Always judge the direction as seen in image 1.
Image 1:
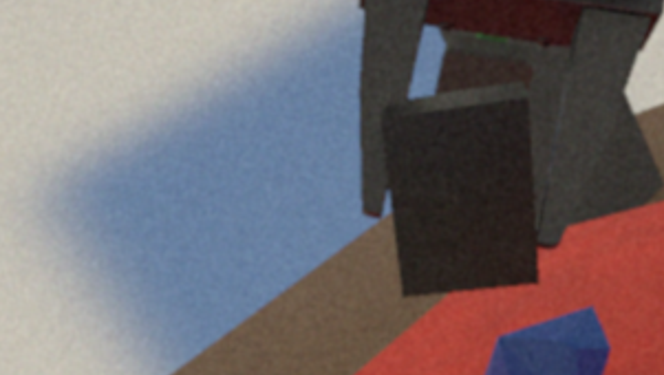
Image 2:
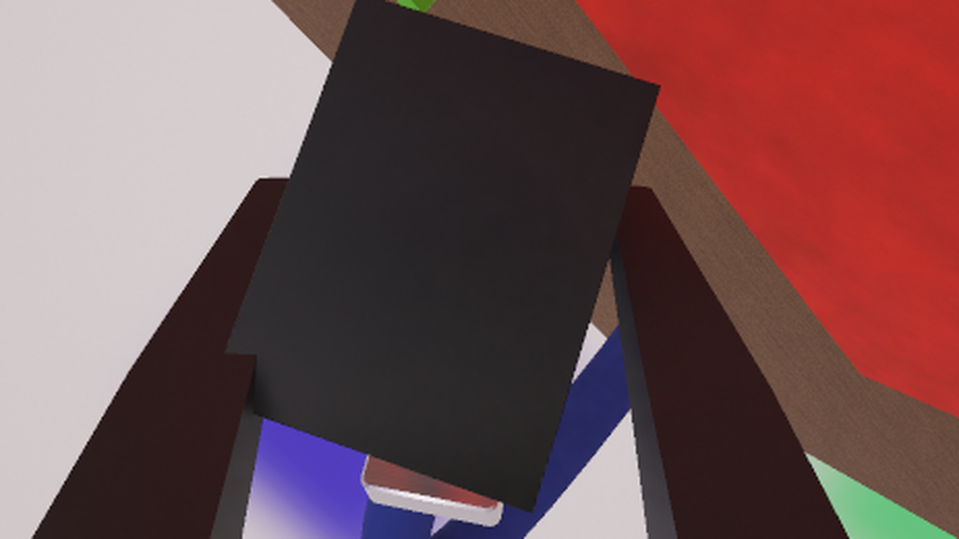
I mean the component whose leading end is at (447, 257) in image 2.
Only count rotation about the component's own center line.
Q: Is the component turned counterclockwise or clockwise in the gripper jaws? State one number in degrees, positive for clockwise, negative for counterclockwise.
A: -17
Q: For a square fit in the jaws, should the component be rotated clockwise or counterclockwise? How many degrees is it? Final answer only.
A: 17 deg clockwise
